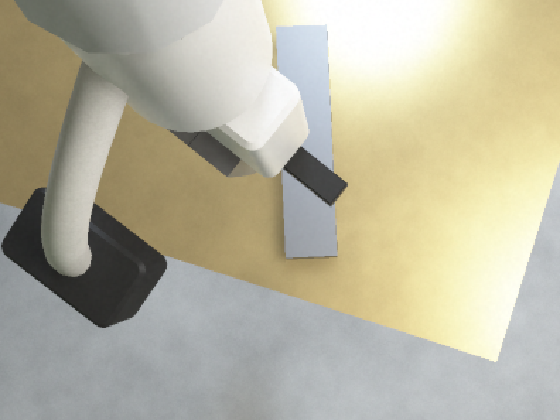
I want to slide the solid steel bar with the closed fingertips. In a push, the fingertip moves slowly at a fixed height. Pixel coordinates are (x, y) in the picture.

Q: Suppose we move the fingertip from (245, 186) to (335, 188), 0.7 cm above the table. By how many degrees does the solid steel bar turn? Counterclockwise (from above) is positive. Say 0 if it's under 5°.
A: 30

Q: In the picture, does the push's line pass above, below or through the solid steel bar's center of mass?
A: Below it

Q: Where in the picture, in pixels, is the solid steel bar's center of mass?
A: (306, 142)

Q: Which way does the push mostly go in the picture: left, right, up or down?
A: right
